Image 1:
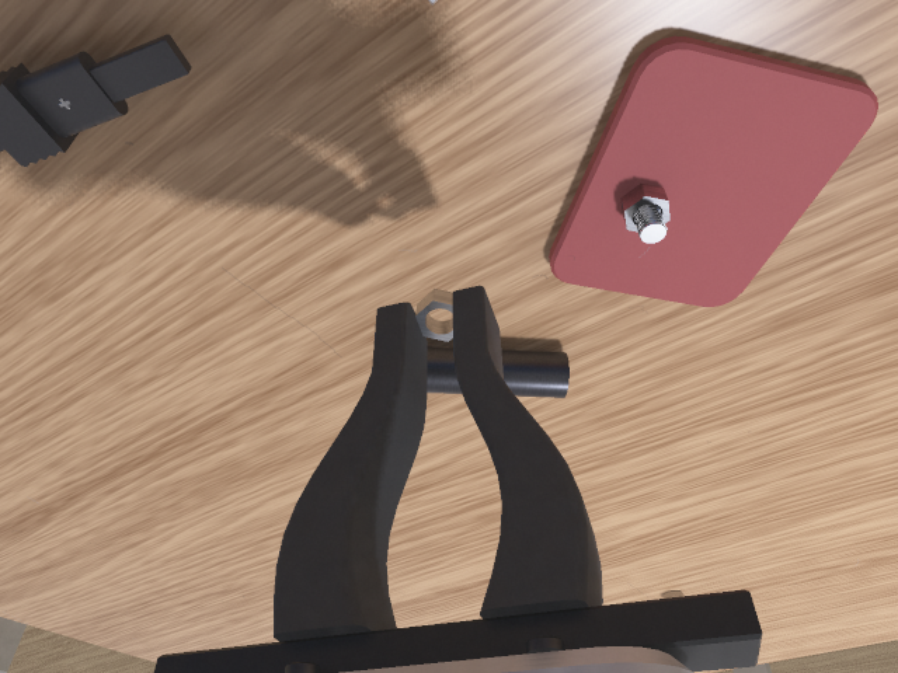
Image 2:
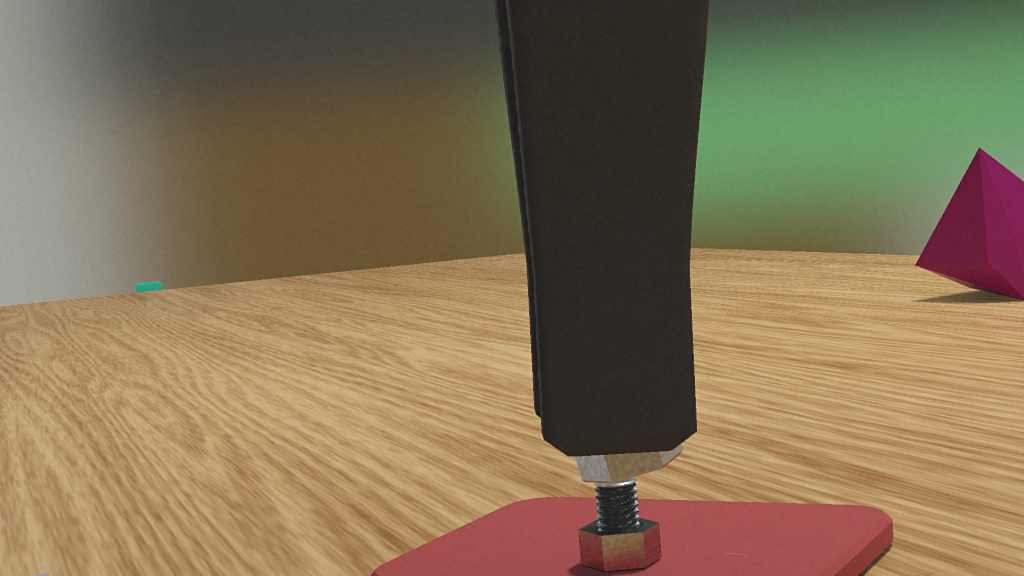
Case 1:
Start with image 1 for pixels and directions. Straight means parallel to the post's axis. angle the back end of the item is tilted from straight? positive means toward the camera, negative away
+12°
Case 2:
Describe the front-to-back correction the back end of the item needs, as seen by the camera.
Leaning away from the camera
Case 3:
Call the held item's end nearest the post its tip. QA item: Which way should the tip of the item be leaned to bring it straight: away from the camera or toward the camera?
The tip should be leaned 12° toward the camera.
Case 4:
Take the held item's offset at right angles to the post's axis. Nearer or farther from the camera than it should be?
farther
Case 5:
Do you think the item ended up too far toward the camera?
No
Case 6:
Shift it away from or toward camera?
Toward
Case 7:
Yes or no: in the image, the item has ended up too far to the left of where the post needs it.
Yes
